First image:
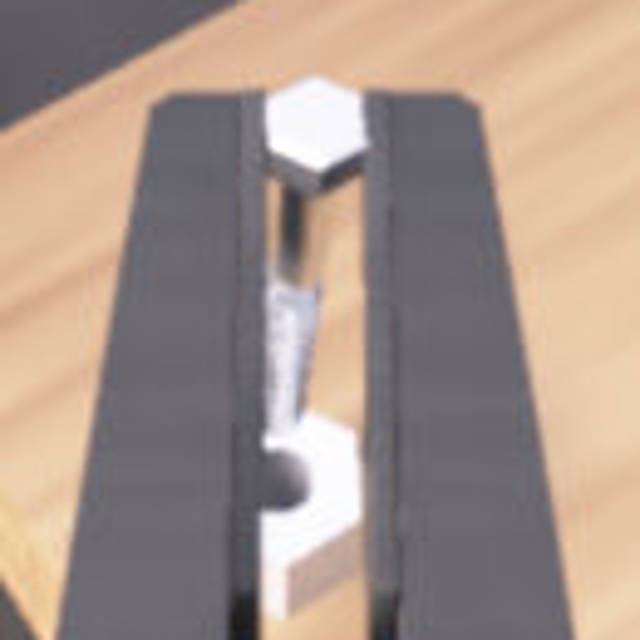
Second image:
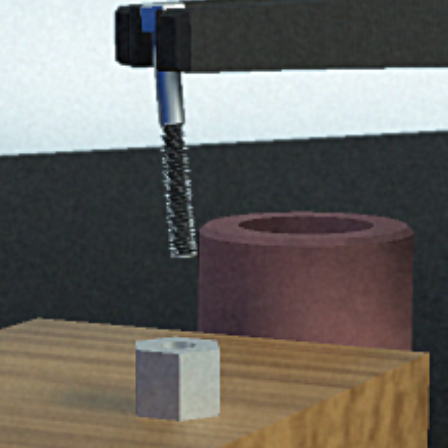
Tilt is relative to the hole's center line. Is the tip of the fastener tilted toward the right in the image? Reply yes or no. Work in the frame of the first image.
no
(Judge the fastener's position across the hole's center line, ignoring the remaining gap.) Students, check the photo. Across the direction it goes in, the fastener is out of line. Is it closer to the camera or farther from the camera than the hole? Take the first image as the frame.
Closer
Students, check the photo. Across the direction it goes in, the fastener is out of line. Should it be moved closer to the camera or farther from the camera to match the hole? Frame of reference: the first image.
Farther
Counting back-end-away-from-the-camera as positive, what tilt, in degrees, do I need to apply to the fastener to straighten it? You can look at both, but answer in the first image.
-3.0 degrees
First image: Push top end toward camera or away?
toward
